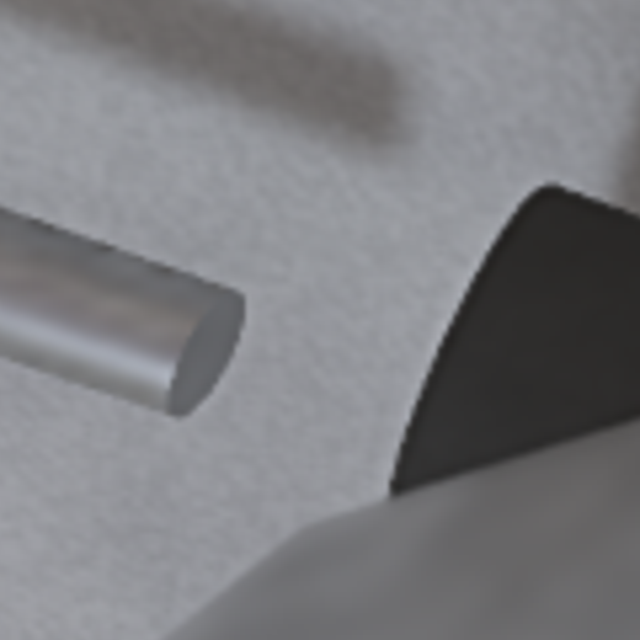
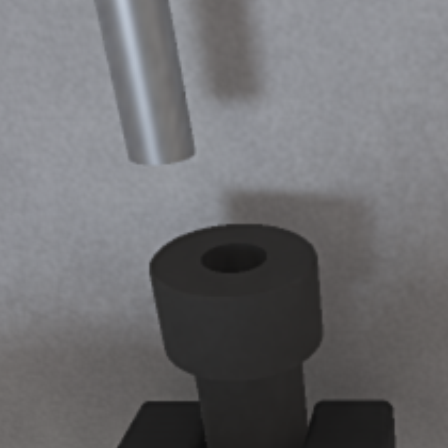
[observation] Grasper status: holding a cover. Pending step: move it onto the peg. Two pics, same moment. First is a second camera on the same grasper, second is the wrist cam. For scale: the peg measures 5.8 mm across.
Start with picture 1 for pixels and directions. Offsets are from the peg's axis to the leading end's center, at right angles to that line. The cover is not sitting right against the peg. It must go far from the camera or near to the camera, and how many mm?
Far from the camera, by 3 mm.
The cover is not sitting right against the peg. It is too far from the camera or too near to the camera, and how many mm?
Too near to the camera, by 3 mm.
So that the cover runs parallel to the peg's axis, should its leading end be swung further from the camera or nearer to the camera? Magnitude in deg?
4° further
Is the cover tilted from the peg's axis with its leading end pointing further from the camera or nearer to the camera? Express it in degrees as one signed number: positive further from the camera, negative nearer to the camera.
-4
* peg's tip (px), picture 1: (207, 354)
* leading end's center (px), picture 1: (471, 352)
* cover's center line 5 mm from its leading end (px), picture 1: (592, 394)
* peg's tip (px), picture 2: (162, 155)
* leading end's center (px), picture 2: (234, 257)
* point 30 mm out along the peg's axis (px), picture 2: (216, 428)
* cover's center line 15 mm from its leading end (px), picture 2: (251, 384)
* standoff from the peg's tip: 10 mm
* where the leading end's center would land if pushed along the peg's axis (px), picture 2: (217, 154)
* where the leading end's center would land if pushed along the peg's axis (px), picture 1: (221, 262)
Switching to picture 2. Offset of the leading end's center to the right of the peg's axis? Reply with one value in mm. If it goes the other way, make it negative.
5
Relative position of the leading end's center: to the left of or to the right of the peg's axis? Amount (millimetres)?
5 mm right
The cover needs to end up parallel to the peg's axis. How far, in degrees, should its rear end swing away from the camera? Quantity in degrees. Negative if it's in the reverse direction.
-4
